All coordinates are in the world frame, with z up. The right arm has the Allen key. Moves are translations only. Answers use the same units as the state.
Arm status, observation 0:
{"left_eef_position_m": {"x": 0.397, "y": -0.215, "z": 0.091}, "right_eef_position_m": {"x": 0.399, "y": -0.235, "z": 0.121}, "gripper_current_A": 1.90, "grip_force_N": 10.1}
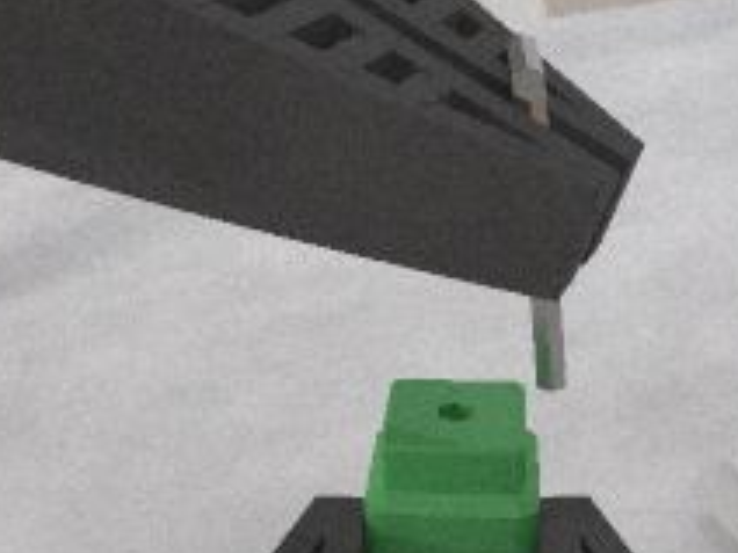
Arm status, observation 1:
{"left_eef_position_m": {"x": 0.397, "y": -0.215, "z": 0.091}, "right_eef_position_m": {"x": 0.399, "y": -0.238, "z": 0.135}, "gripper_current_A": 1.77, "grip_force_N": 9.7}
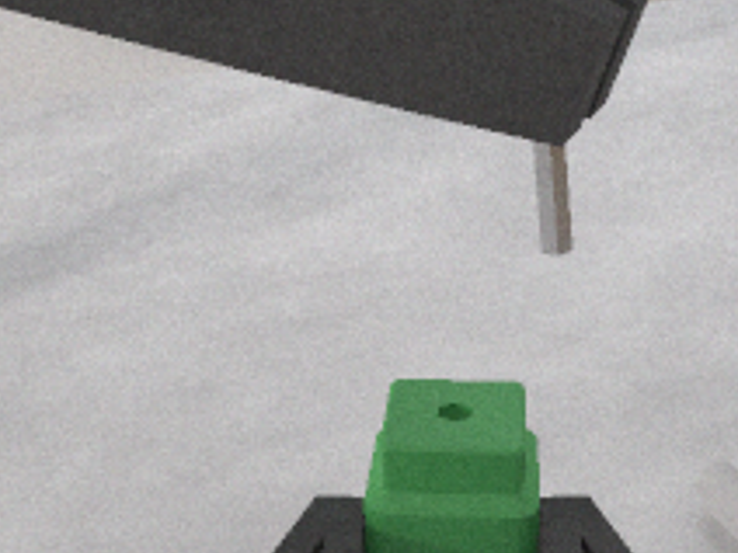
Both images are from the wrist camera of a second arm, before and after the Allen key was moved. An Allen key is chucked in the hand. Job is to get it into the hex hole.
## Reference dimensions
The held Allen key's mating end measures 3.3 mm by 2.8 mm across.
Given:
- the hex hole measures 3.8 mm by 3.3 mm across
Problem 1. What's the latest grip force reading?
9.7 N
